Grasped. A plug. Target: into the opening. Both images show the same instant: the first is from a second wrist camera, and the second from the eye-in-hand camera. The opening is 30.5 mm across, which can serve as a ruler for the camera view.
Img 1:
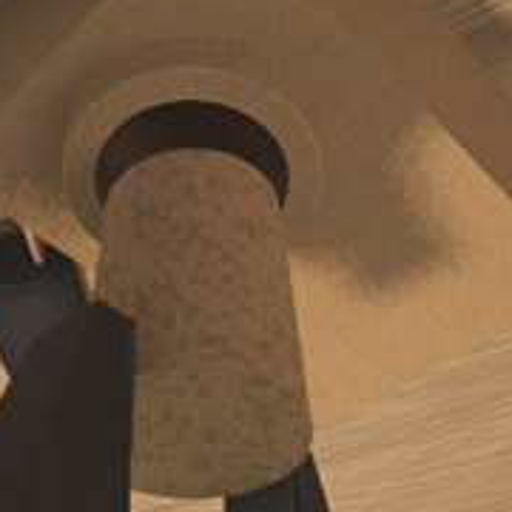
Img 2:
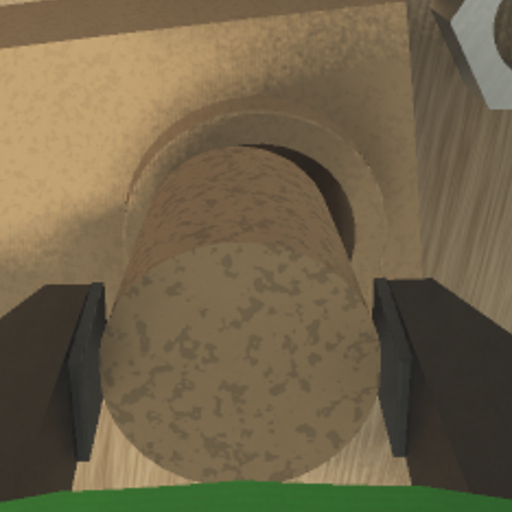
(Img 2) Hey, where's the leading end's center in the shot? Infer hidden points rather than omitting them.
(238, 235)
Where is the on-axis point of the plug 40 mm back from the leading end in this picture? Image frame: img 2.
(240, 365)
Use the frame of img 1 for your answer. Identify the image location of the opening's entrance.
(191, 184)
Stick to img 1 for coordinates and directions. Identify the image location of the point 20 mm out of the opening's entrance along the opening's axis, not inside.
(189, 274)
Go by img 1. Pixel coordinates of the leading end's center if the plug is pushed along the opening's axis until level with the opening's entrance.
(192, 203)
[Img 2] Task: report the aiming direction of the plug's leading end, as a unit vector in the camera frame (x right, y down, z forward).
[0.02, -0.25, 0.97]
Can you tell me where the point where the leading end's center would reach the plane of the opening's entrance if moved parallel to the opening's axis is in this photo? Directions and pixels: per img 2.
(236, 226)
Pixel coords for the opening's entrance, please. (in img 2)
(256, 239)
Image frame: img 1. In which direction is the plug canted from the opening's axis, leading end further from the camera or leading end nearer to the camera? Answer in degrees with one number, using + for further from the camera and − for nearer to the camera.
-3
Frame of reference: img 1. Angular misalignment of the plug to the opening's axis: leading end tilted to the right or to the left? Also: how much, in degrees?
left, 1°
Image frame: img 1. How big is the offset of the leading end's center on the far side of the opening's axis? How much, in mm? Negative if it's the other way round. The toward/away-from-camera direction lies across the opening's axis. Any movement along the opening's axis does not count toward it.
3.7
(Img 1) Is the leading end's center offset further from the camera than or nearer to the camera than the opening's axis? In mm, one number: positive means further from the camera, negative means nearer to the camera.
3.7
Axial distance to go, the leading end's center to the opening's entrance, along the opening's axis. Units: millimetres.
3.6 mm
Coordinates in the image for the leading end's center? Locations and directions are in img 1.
(192, 218)
